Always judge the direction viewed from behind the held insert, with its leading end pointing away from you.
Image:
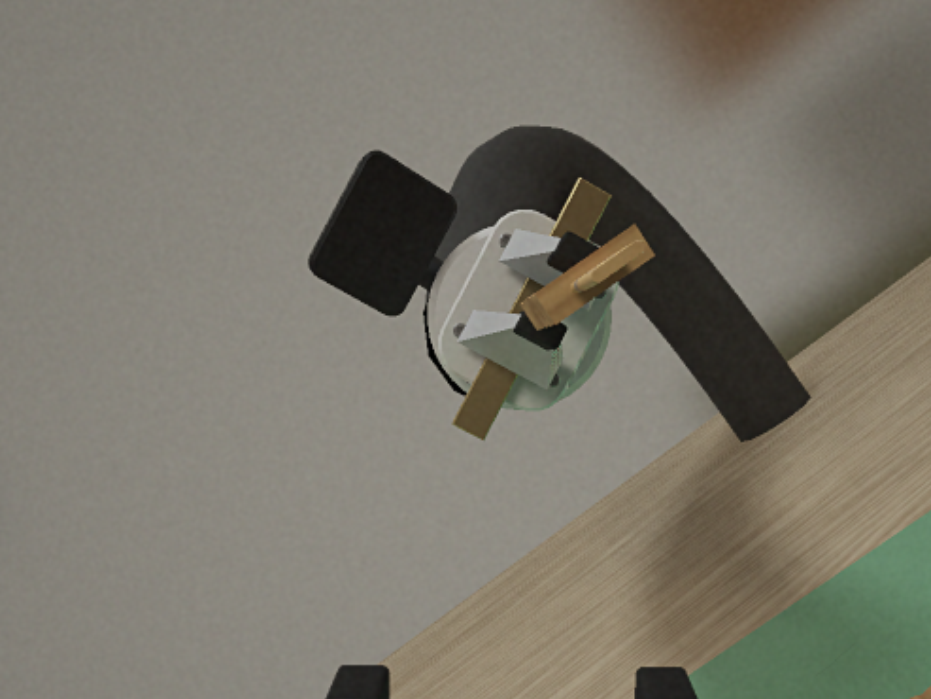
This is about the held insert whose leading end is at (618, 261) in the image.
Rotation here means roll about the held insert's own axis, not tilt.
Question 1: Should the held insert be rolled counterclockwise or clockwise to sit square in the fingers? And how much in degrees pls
27° clockwise
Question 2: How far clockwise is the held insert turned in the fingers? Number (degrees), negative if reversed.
-27
